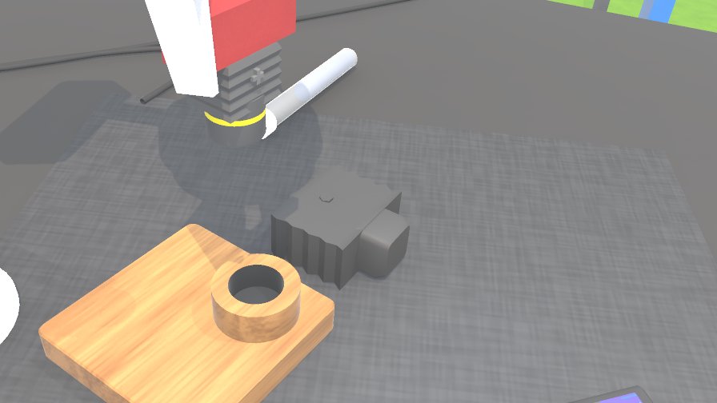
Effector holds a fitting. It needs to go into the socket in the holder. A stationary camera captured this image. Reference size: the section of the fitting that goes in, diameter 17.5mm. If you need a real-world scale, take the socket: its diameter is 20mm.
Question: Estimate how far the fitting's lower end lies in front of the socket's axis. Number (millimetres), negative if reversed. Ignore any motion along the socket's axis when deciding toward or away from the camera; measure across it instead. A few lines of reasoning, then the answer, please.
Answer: Tip at (236, 131), socket at (256, 283)
Gap along the axis ≈ 66.5 mm
Pushed straight in, it lands at (243, 290)
Its miss has a component of 6.3 px toward the viewer
Scale that way ≈ 2.01 px/mm
Offset = 6.3 / 2.01 = 3.1 mm
Answer: 3.1
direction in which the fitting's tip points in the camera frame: [-0.07, 0.78, 0.62]
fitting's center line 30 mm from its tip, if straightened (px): (232, 37)
